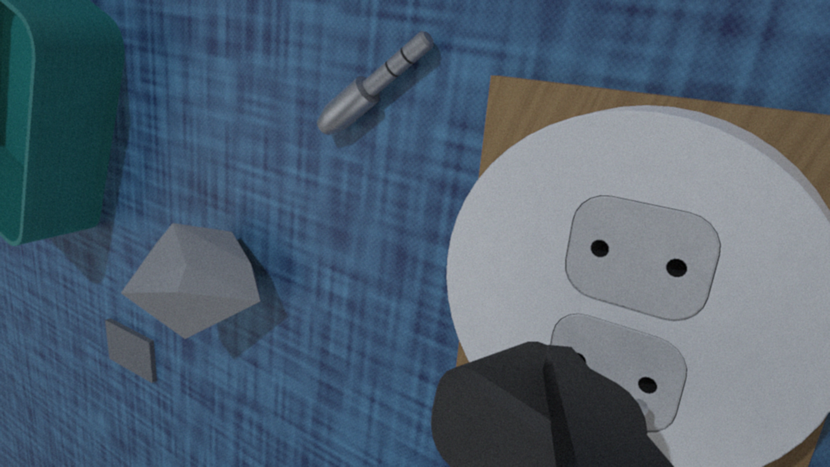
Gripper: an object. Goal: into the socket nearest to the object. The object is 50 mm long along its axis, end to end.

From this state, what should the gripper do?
Tilt the object's back end 16° right, pivoting on its tip. Turn it 3° counterclockwise, as seen from its back end. Shift the object 1 mm left and 2 mm towards the camera. Then push it straight in.

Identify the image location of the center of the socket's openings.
(611, 372)

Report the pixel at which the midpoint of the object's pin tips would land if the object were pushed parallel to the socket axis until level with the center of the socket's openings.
(612, 379)
